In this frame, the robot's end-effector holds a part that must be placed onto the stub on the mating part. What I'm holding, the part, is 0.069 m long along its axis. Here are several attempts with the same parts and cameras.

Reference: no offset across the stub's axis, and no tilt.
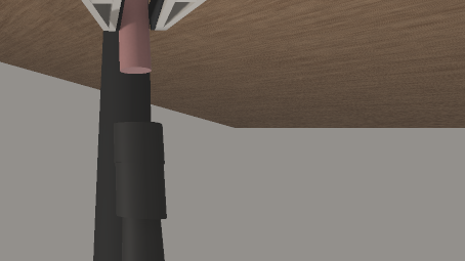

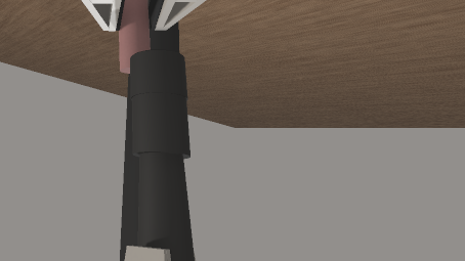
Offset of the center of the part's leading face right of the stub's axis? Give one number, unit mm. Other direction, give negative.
6.9
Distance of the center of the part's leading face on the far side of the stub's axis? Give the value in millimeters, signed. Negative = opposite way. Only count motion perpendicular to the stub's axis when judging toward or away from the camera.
-20.2
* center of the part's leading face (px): (157, 58)
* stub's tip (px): (135, 70)
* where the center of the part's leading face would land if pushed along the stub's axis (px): (156, 55)

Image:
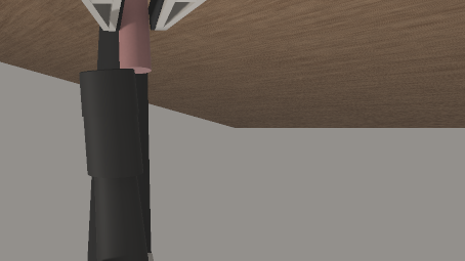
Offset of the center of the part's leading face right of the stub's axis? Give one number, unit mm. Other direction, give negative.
-8.9
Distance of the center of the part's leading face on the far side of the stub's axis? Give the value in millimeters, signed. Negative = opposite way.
-26.6
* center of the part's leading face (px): (106, 70)
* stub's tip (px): (135, 70)
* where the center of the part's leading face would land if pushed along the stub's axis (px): (106, 50)

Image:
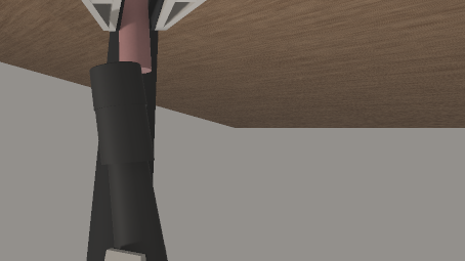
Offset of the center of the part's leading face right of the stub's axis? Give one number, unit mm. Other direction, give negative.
-6.6
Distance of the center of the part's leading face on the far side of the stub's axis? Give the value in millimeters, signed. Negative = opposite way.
-17.2
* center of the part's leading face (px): (114, 67)
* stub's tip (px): (135, 70)
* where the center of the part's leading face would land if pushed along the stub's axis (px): (114, 58)

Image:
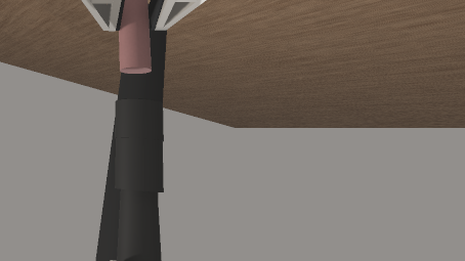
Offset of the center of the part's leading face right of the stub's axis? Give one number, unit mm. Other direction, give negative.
0.7
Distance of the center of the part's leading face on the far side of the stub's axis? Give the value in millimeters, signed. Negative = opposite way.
2.3
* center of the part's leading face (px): (138, 102)
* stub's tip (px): (135, 70)
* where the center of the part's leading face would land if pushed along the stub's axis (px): (137, 71)

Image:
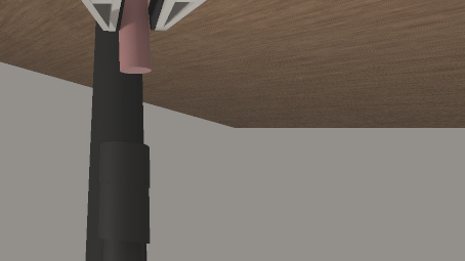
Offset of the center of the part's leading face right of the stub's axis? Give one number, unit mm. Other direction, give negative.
-4.4
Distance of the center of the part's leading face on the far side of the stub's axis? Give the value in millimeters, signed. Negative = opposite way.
1.1
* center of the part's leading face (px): (124, 145)
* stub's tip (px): (135, 70)
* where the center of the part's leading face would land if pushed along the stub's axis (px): (122, 71)

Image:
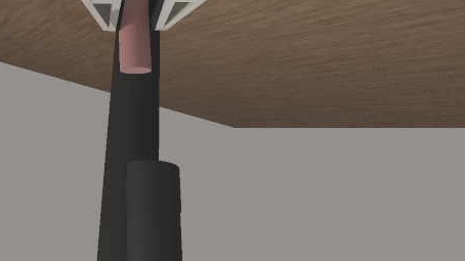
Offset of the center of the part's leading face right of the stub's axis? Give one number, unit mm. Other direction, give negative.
4.1
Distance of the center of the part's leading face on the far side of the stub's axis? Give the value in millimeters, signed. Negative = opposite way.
-3.3
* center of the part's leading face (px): (152, 165)
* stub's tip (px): (135, 70)
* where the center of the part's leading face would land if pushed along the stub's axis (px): (147, 68)

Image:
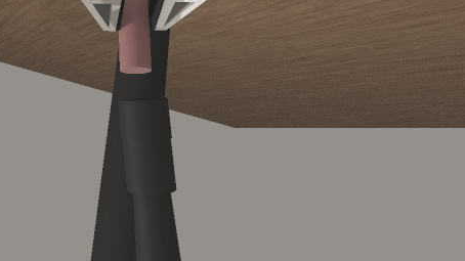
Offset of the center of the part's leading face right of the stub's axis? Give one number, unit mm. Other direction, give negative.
1.9
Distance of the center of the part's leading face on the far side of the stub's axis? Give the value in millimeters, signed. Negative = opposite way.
-4.7
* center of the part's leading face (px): (142, 98)
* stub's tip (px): (135, 70)
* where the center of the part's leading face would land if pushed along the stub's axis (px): (141, 67)
